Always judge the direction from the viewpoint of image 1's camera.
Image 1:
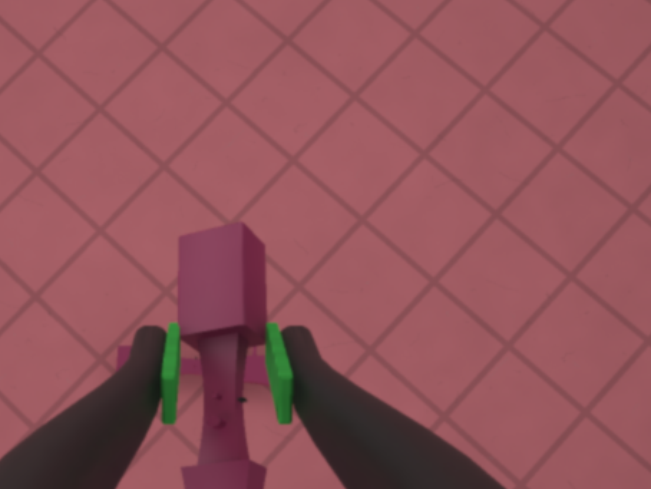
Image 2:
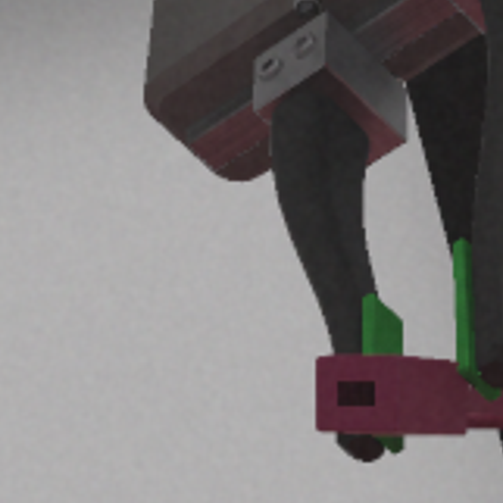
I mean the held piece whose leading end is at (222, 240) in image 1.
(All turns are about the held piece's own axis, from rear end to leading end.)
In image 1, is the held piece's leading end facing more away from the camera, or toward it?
Away
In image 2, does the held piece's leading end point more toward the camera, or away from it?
Toward
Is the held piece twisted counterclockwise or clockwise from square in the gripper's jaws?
Counterclockwise
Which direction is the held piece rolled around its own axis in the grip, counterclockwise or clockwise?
Counterclockwise
